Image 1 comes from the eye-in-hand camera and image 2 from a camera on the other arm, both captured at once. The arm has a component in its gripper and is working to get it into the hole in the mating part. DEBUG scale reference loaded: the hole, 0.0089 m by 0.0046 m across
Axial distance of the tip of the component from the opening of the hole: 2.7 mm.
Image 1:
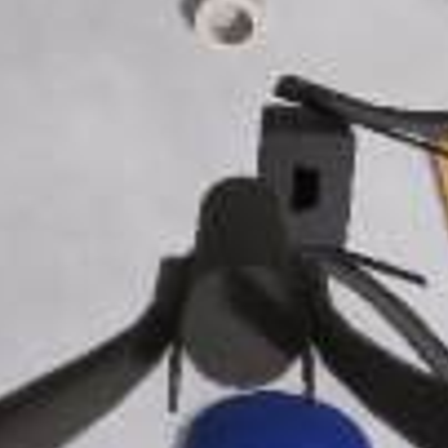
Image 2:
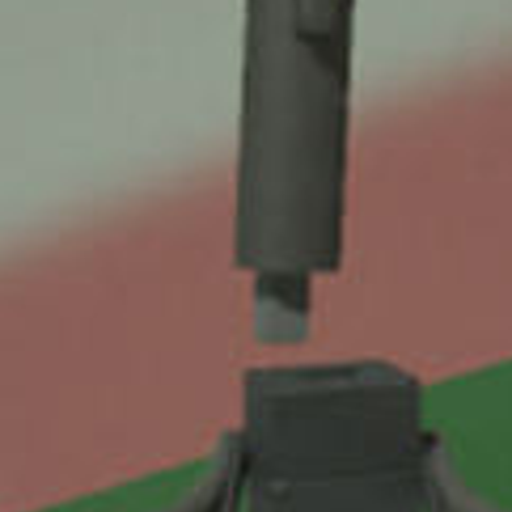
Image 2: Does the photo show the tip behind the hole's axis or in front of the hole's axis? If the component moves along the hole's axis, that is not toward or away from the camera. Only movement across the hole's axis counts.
behind

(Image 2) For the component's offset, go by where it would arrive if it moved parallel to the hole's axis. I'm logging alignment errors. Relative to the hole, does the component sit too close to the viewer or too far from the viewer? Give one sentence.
It sits too far from the viewer.

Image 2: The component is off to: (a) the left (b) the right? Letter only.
a

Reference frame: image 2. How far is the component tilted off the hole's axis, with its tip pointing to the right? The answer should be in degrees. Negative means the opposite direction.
-4
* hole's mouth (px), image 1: (305, 189)
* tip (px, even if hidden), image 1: (240, 207)
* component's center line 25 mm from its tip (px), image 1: (241, 240)
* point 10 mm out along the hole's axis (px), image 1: (308, 204)
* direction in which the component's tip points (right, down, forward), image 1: [-0.02, -0.24, 0.97]
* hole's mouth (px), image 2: (329, 373)
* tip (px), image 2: (284, 341)
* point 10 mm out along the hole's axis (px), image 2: (327, 297)
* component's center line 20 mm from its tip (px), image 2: (290, 196)
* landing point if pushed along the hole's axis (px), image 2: (284, 361)
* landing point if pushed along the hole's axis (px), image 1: (240, 203)

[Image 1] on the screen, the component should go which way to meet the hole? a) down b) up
b

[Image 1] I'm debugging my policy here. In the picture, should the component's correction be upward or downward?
Upward
